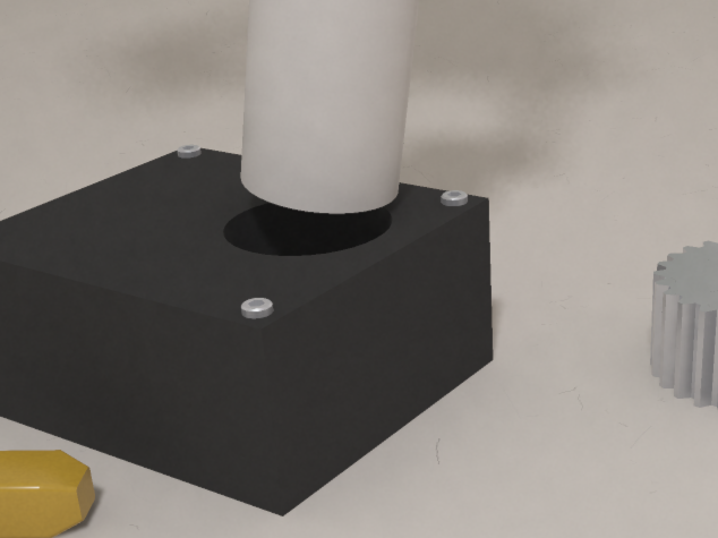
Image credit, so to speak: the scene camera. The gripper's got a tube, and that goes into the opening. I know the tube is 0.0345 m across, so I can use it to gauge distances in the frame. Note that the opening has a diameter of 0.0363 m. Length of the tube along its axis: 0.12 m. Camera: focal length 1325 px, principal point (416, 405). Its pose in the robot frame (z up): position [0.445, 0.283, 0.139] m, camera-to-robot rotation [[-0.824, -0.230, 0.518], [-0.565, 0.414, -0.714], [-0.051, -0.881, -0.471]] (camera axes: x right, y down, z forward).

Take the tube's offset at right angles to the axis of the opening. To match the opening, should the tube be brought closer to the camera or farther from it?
Closer
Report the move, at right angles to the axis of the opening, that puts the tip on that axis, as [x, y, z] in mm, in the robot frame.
[-3.5, 9.5, 0.0]
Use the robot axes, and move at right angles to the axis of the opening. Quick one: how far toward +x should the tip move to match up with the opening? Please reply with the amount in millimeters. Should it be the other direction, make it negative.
-4
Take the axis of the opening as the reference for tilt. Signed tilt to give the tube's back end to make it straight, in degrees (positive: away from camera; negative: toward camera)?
+2.9°
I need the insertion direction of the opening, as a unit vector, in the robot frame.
[0.00, 0.00, -1.00]
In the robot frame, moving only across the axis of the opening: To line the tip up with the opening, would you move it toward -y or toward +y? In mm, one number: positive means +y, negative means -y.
+9
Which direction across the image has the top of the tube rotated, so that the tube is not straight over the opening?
Right
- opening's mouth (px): (307, 224)
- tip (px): (319, 182)
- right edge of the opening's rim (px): (391, 217)
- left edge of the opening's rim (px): (223, 231)
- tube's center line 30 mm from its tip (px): (330, 46)
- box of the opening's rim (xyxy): [223, 196, 392, 255]
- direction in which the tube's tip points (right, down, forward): [-0.11, 0.86, 0.50]
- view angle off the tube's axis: 69.1 degrees
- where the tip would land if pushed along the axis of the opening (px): (322, 208)
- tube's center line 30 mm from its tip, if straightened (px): (307, 44)
